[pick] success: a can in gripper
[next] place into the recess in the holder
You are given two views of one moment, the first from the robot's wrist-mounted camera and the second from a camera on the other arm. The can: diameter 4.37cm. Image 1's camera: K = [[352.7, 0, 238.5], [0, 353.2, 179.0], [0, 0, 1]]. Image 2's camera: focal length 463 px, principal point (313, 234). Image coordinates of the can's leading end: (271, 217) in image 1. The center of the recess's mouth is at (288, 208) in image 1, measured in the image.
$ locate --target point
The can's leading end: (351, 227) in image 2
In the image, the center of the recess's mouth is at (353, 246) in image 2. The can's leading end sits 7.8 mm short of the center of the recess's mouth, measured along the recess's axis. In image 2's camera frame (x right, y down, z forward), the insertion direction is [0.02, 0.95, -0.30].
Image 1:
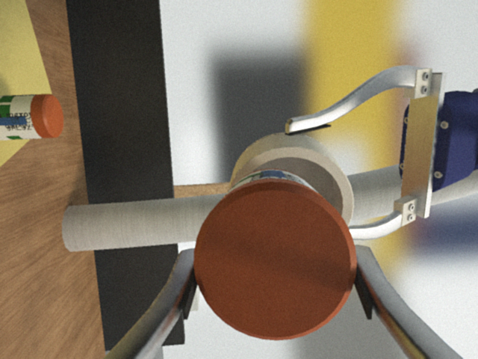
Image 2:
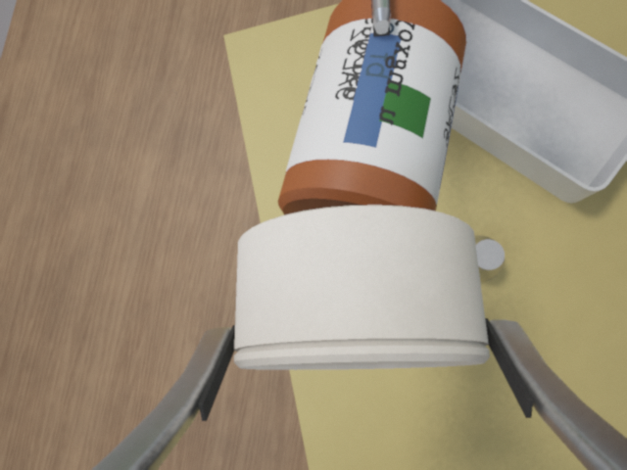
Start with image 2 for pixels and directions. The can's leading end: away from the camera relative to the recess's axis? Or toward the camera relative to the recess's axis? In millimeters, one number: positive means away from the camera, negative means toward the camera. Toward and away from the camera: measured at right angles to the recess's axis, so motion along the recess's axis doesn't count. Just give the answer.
+8.3

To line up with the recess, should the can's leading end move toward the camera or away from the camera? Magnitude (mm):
8.3 mm toward

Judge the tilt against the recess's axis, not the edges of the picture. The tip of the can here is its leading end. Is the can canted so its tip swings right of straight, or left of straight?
Left

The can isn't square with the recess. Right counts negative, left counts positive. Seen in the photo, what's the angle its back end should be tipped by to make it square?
15°
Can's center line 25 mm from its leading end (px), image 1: (271, 229)
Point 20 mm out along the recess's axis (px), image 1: (291, 228)
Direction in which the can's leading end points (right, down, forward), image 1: [0.08, -0.09, 0.99]
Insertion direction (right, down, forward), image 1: [0.07, -0.34, 0.94]
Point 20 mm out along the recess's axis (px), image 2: (350, 175)
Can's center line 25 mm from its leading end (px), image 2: (369, 148)
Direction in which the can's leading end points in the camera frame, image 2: [-0.24, 0.93, -0.27]
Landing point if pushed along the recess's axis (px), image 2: (352, 254)
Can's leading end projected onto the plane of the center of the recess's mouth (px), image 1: (270, 209)

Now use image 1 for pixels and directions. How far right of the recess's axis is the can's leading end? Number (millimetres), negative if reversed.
-8.4

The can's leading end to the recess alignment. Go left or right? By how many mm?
8.4 mm right
